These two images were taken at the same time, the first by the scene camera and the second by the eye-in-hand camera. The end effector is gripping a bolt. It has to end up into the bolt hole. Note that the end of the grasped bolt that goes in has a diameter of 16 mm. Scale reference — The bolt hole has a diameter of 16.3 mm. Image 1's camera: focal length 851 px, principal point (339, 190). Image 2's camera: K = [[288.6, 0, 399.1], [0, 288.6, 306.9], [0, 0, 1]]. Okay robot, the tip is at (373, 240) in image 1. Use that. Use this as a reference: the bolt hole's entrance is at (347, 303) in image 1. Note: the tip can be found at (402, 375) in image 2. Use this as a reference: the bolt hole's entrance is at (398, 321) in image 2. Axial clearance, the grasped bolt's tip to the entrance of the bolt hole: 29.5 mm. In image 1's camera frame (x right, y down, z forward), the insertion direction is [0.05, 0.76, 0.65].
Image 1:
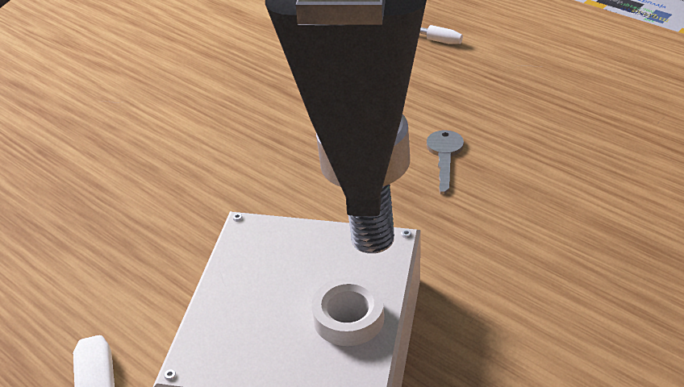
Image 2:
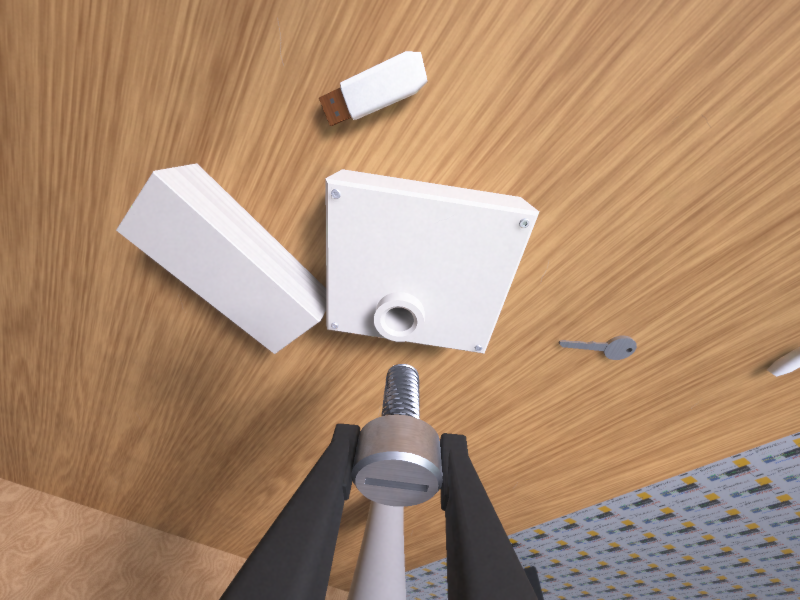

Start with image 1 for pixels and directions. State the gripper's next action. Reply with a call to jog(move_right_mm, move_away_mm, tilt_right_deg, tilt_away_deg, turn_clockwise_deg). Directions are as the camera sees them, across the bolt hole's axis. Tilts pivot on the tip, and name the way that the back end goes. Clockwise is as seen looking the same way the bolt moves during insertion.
jog(-10.8, -3.4, 2, -2, 0)
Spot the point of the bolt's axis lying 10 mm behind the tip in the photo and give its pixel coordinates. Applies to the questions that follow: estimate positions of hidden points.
(370, 219)
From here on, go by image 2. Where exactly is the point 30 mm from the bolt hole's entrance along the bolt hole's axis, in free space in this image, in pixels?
(393, 359)
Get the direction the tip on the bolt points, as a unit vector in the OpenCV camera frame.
[0.05, -0.50, 0.87]
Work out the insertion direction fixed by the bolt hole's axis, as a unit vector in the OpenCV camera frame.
[0.08, -0.54, 0.84]
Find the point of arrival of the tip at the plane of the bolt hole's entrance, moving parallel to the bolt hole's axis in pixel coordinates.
(406, 337)
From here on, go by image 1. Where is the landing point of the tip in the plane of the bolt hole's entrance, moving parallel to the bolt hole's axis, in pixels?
(375, 295)
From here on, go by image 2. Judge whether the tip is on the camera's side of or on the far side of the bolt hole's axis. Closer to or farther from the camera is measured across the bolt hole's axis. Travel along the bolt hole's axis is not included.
far side
